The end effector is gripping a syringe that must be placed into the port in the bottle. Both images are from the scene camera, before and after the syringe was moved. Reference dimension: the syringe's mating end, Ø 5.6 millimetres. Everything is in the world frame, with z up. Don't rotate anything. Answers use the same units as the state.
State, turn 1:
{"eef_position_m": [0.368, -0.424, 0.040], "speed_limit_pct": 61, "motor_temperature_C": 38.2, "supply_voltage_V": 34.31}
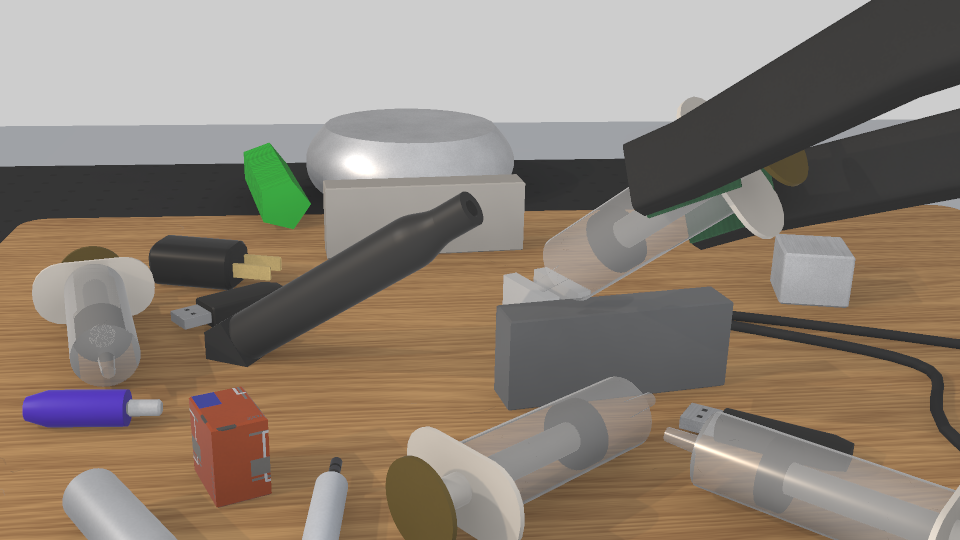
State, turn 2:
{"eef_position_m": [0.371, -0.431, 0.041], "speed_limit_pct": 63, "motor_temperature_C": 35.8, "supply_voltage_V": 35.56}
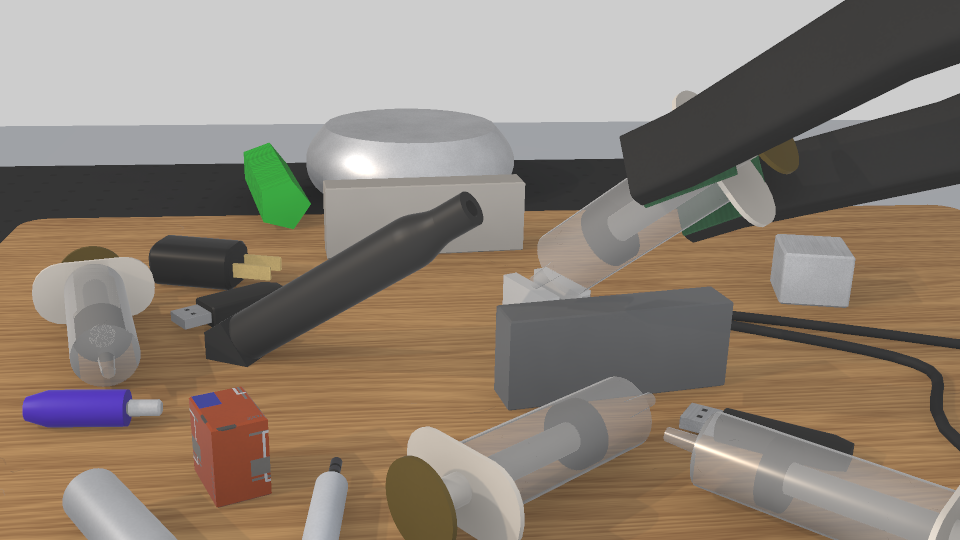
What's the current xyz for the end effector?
[0.371, -0.431, 0.041]
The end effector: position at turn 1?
[0.368, -0.424, 0.040]
